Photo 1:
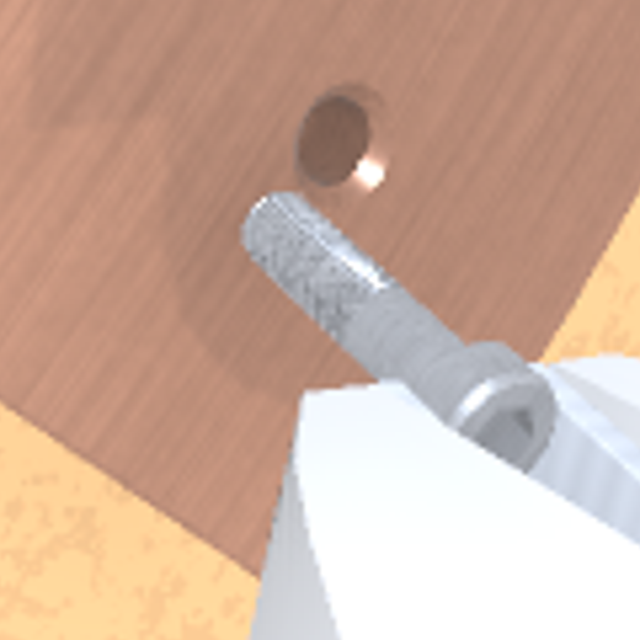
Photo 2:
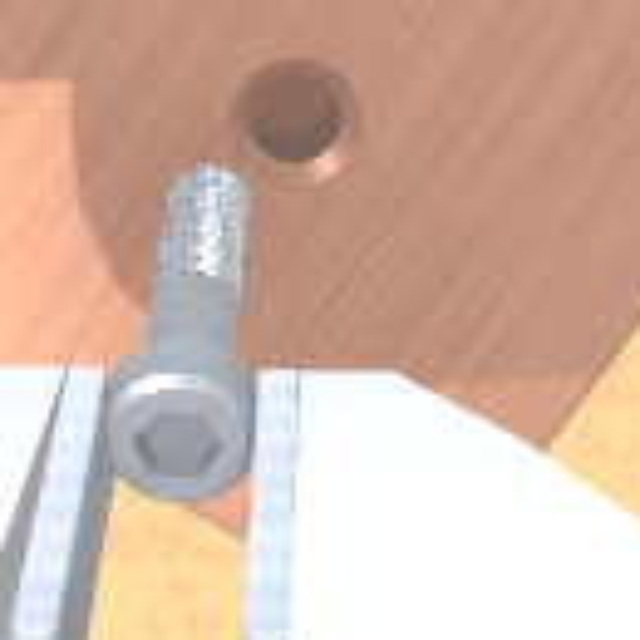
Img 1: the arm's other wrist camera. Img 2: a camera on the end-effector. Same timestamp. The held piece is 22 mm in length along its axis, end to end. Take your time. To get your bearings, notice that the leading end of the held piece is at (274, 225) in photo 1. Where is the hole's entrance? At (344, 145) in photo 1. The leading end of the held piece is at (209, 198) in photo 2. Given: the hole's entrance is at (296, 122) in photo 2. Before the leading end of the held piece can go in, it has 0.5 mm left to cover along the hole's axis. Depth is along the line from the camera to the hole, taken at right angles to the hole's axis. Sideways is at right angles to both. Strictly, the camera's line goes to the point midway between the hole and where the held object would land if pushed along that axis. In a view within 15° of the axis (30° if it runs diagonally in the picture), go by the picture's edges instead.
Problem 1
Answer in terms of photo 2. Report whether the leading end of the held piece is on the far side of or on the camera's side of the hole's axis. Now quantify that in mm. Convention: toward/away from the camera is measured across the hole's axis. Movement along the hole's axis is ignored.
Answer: 3 mm to the far side

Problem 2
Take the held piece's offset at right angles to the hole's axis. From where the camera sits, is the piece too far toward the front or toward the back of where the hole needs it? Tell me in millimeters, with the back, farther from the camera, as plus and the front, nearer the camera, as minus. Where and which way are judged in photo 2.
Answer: +3 mm

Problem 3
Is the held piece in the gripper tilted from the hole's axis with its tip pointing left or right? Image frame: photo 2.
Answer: Right

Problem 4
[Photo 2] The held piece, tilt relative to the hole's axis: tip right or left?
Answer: Right

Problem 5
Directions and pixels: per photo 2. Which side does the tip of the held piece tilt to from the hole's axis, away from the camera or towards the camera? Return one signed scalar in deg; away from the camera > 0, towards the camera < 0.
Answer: -9

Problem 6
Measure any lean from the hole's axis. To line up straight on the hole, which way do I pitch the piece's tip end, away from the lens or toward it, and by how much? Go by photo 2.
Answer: Away from the lens, 9°
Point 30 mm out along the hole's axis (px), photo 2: (350, 332)
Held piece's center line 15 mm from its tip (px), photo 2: (189, 351)
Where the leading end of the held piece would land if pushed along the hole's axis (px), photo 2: (209, 195)
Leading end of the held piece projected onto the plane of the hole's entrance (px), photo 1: (269, 223)
